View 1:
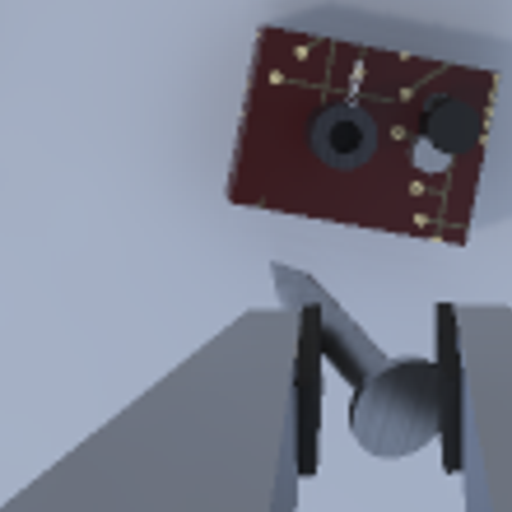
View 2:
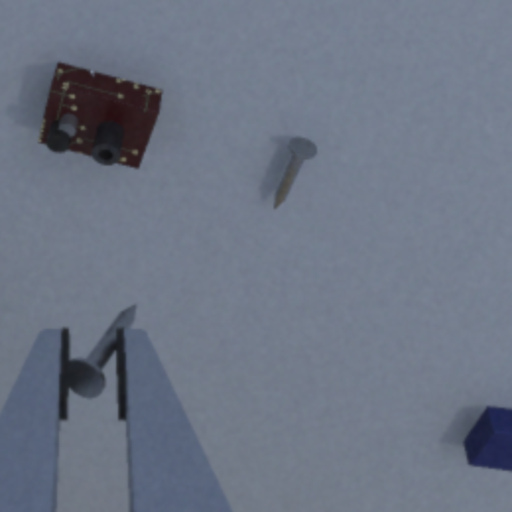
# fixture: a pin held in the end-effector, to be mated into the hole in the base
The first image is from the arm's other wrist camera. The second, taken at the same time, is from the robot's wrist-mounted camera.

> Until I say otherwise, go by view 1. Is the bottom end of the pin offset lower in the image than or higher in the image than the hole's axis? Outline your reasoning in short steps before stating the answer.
Tip at (273,264), hole at (345,137)
Gap along the axis ≈ 58.5 mm
Pushed straight in, it lands at (231,203)
Its miss has a component of 65.1 px toward the bottom of the picture
Scale that way ≈ 7.73 px/mm
Offset = 65.1 / 7.73 = 8.4 mm
Answer: lower

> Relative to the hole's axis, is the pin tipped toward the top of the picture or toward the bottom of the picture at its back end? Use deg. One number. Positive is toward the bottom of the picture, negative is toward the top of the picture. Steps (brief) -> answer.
Tip at (273,264)
20 mm back along its center line: (359,361)
If it were straight, that would be at (295,296)
The difference has a component of 70.8 px toward the bottom of the picture
At about 11.74 px/mm, that's 70.8 / 11.74 = 6.0 mm
Its back end leans asin(6.0 / 20) = 17° that way, so its tip points toward the top of the picture
Answer: 17

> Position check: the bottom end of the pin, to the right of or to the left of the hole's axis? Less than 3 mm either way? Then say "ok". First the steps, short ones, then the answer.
Tip at (273,264), hole at (345,137)
Gap along the axis ≈ 58.5 mm
Pushed straight in, it lands at (231,203)
Its miss has a component of 114.4 px to the left
Scale that way ≈ 7.72 px/mm
Offset = 114.4 / 7.72 = 14.8 mm
Answer: left

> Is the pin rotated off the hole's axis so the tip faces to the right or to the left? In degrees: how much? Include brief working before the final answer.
Tip at (273,264)
20 mm back along its center line: (359,361)
If it were straight, that would be at (295,296)
The difference has a component of 67.1 px to the right
At about 11.77 px/mm, that's 67.1 / 11.77 = 5.7 mm
Its back end leans asin(5.7 / 20) = 17° that way, so its tip points to the left
Answer: left, 17°
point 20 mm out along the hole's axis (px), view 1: (368,147)
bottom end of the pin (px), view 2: (135,305)
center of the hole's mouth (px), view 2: (105,154)
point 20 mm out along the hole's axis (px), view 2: (95,203)
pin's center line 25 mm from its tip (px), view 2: (90,369)
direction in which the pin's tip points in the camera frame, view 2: [0.41, -0.36, 0.84]
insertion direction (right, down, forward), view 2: [0.15, -0.67, 0.73]
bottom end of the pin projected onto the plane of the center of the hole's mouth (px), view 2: (157,139)

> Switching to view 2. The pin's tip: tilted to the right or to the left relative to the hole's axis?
right

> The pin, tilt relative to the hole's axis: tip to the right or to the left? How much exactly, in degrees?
right, 18°
